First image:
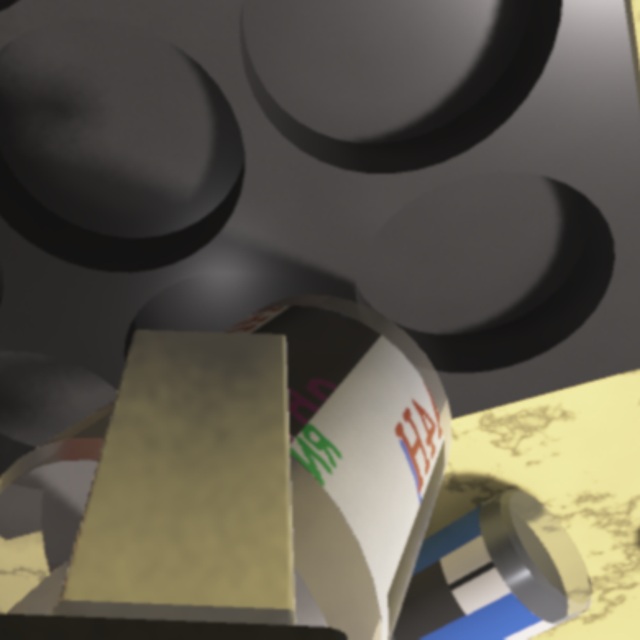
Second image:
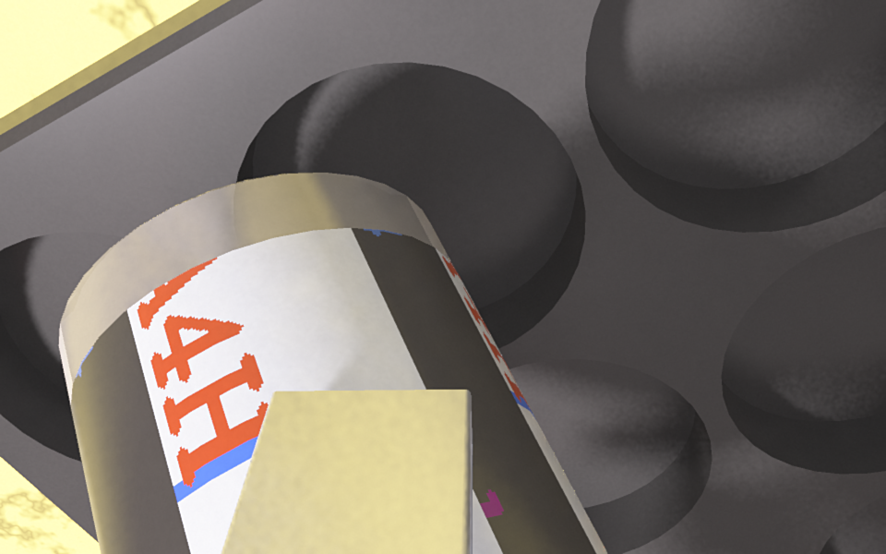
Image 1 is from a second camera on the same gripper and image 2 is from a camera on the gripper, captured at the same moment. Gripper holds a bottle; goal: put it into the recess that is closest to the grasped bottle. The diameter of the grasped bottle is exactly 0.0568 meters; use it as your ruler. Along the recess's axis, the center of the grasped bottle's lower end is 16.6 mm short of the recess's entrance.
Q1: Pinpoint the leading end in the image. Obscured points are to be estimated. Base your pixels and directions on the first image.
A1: [327, 411]
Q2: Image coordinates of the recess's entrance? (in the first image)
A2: [237, 362]
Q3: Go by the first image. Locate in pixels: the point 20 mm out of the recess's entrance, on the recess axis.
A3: [233, 423]
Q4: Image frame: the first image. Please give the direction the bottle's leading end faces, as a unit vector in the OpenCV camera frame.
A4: [0.43, -0.17, 0.89]
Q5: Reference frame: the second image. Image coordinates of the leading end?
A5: [259, 300]
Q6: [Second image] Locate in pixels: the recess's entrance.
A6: [409, 232]
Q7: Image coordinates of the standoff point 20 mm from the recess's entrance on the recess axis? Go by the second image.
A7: [400, 303]
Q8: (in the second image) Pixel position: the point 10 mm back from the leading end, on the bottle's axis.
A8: [278, 353]
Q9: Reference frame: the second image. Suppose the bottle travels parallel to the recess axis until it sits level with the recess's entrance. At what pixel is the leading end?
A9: [280, 242]
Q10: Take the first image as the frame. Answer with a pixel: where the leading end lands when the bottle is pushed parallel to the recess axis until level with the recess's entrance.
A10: [322, 360]
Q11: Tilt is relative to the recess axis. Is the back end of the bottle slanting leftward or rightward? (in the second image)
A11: It slants rightward.
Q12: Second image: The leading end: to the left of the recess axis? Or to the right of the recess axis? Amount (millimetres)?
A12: 20 mm left
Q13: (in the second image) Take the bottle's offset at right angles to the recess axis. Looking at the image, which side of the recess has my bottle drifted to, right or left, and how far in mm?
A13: Left, 20 mm
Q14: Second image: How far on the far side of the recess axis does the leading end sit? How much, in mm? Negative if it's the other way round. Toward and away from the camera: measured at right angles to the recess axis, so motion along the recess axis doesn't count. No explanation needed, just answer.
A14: 8
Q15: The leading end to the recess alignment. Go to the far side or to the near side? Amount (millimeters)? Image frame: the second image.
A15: 8 mm to the near side
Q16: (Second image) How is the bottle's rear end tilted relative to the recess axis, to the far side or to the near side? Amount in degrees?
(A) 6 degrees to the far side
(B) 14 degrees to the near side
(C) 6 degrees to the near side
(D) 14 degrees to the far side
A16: D
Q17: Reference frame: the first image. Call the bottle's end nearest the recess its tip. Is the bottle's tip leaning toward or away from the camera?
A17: It's leaning away from the camera.
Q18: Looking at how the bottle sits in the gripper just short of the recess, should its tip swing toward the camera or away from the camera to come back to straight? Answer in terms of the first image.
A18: Its tip should swing 24° toward the camera.
